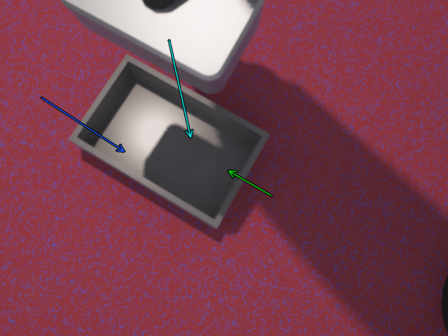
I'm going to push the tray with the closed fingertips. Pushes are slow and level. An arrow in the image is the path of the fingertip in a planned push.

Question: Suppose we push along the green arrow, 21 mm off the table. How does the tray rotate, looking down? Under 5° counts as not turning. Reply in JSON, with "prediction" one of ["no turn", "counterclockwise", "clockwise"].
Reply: {"prediction": "no turn"}
